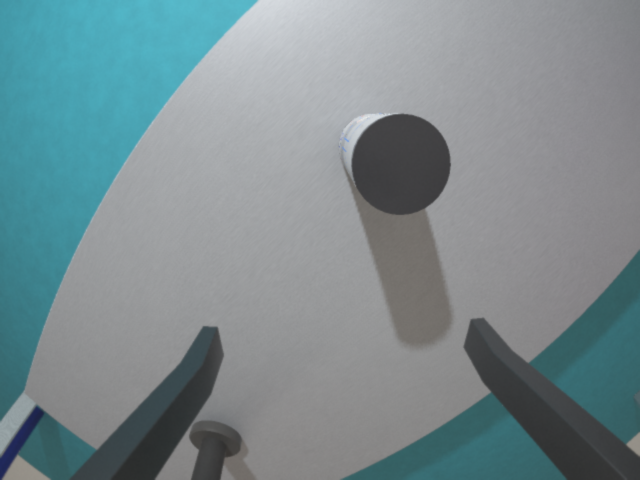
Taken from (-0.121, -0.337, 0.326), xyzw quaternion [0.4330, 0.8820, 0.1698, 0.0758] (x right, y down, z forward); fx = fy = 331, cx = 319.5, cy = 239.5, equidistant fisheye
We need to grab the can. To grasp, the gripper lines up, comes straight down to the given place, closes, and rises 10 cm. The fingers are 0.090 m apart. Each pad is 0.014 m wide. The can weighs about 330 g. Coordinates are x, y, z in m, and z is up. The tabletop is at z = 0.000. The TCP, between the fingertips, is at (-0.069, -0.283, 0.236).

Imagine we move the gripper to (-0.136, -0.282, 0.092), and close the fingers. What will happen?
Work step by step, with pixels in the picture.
Open fingertips: (326, 146) and (447, 149)
Their height above the table: 0.092 m
Way in: clear.
The fingers overlap it by 0.030 m from their tips.
Width at the pads: 0.065 m
Once gripped, the pads press on it about 5° from head-on.
Weight: about 330 g
Center of mass: (384, 154), 0.008 m horizontally from the middle of where it's gripped
The pads can hold that.
Answer: It's held firmly, and lifts cleanly.
